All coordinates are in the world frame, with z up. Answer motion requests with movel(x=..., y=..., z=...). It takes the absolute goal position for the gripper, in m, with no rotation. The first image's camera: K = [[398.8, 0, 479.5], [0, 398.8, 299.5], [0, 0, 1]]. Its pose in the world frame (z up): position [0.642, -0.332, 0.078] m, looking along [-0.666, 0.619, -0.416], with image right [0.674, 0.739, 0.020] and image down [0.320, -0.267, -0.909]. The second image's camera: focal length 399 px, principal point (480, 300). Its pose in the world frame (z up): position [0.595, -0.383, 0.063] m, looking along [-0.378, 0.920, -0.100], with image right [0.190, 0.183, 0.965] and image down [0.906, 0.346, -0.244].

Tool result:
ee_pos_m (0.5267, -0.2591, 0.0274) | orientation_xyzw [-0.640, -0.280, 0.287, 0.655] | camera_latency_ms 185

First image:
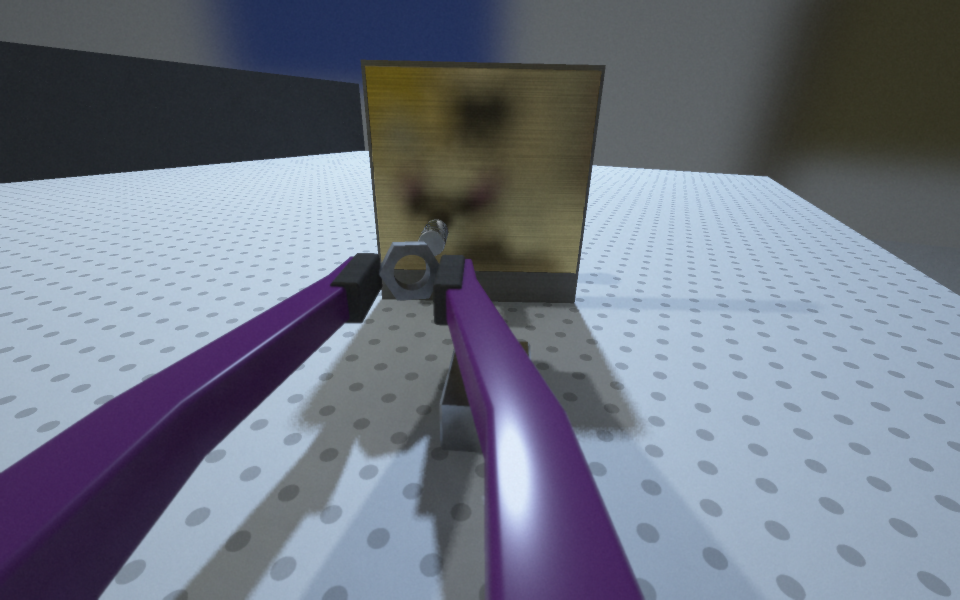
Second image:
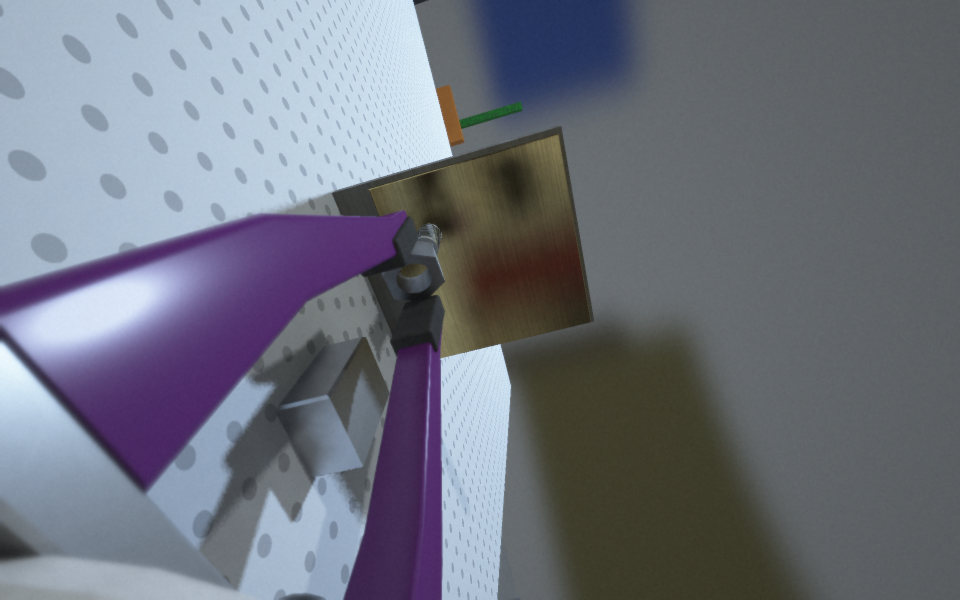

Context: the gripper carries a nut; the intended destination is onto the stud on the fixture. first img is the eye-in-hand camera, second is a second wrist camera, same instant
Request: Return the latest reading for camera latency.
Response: 185 ms

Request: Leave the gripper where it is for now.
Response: movel(x=0.5267, y=-0.2591, z=0.0274)

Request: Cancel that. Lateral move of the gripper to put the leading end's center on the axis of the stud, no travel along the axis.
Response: movel(x=0.5299, y=-0.2557, z=0.0277)
